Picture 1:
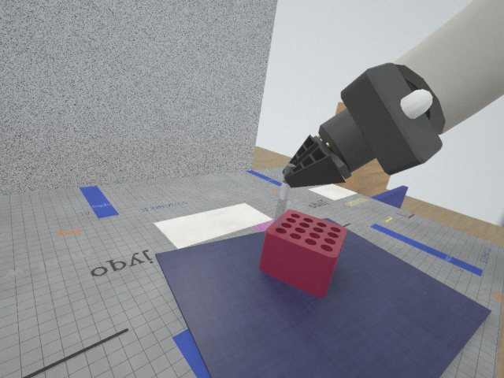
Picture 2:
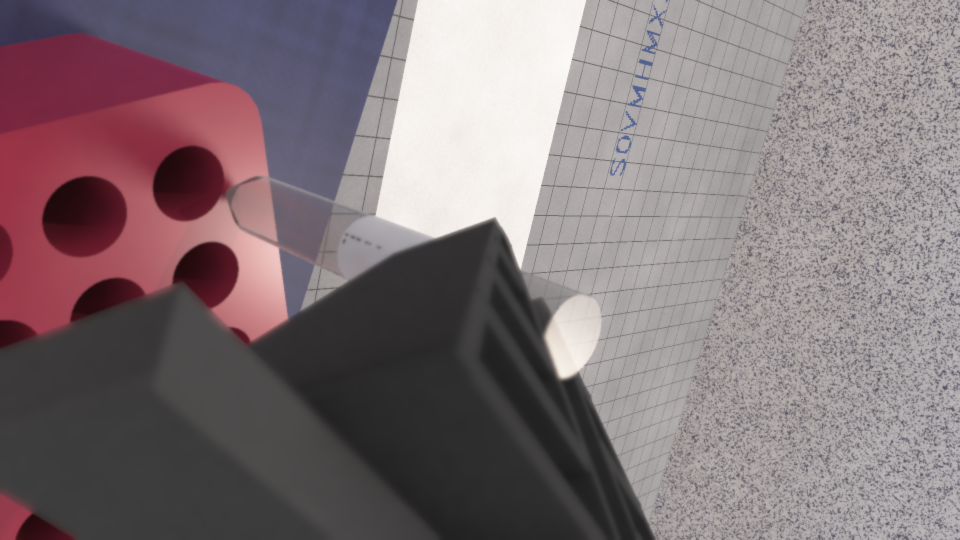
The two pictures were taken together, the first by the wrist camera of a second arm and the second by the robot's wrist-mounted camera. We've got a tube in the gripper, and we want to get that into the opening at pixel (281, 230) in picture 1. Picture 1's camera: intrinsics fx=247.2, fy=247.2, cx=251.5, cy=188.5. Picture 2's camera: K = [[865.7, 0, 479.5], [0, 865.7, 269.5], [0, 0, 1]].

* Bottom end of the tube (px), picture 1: (276, 227)
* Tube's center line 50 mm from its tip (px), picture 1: (285, 188)
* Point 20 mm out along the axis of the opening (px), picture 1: (284, 214)
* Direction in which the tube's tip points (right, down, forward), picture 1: [-0.15, 0.90, 0.42]
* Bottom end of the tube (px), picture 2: (231, 194)
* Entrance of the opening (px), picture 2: (189, 184)
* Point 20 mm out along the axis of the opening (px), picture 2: (259, 219)
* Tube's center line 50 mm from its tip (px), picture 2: (420, 272)
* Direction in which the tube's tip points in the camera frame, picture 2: [-0.69, -0.27, 0.67]
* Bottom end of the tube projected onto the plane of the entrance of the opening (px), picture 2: (231, 193)
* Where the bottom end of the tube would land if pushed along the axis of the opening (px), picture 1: (276, 227)

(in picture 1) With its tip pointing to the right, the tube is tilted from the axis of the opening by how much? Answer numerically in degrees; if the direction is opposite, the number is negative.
-1.2

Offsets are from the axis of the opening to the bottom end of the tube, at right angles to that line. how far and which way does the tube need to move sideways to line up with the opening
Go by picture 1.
6 mm right

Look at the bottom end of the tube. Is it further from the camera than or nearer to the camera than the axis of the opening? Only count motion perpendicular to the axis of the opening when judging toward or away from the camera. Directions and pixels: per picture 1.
Further

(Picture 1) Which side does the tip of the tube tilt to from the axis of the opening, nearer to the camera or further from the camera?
Further

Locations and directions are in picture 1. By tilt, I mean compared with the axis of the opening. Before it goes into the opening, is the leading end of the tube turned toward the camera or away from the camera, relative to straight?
away

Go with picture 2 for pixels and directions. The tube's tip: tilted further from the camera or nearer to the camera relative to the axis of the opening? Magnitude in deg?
Further, 5.1°

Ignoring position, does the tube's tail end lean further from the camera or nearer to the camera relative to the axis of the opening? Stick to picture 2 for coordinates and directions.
Nearer
